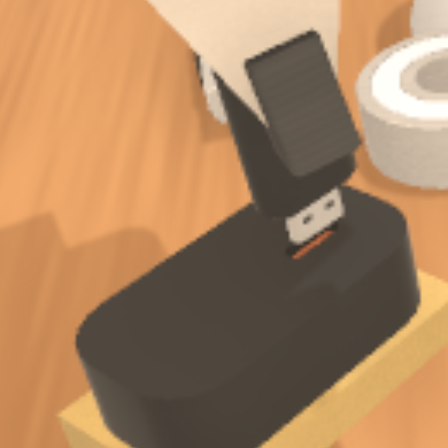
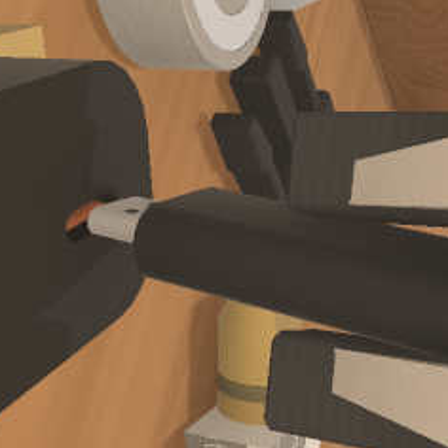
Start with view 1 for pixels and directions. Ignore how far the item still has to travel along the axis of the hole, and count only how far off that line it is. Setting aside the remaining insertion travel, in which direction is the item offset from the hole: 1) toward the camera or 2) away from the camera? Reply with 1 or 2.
2

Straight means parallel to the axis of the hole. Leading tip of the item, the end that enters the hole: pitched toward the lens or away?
Away

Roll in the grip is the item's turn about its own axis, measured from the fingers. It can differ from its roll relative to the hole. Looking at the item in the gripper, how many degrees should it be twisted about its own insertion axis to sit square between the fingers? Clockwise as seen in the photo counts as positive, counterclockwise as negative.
16°

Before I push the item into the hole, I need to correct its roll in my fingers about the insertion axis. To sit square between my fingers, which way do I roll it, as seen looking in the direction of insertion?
Clockwise

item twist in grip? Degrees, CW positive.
-16°

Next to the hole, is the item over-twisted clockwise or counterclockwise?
clockwise

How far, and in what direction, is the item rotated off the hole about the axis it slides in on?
7 degrees clockwise

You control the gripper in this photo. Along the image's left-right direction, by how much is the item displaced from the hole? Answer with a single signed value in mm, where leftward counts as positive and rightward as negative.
-1.1 mm

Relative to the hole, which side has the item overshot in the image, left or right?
Right

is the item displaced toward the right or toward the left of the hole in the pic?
toward the right
